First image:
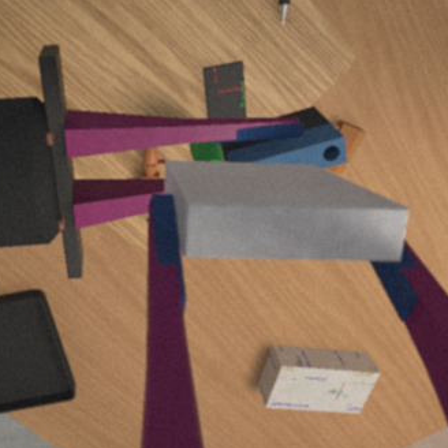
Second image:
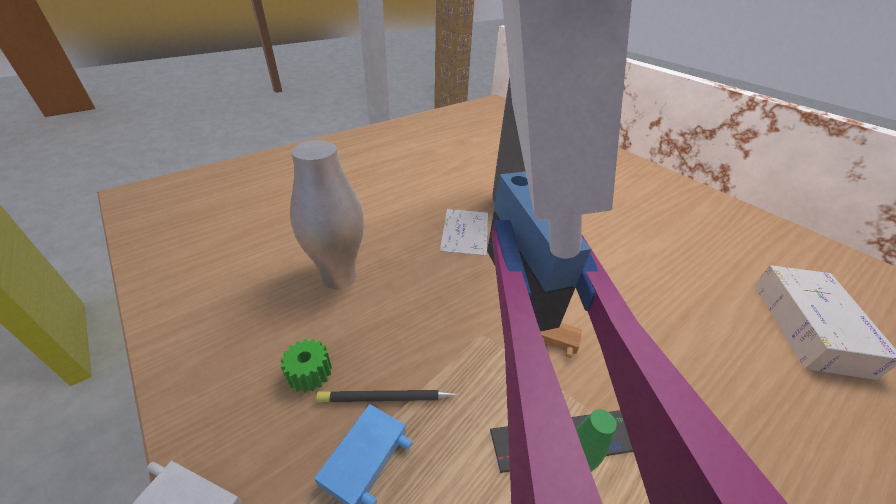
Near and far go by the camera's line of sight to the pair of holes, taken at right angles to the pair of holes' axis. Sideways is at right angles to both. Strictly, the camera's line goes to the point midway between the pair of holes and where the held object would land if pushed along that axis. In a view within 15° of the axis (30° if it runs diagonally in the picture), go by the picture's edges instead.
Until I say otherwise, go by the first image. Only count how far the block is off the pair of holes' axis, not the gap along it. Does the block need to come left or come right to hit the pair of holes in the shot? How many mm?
Right, 19 mm
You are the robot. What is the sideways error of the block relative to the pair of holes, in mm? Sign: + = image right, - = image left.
-19 mm
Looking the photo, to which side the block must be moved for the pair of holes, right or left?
Right
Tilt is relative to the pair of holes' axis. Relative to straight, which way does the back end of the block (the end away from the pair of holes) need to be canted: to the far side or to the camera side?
Far side
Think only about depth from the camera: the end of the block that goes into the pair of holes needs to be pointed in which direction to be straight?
Toward the camera
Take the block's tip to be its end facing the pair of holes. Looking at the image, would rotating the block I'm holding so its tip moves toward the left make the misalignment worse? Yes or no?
Yes
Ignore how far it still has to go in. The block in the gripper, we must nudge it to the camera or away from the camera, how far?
Away from the camera, 19 mm.
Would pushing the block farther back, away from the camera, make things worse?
No
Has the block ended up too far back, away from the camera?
No
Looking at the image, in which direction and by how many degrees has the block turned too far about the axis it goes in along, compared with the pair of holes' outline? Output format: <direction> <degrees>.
clockwise 19
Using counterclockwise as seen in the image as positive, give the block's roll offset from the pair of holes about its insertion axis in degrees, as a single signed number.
-19
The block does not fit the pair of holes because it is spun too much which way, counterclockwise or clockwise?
clockwise
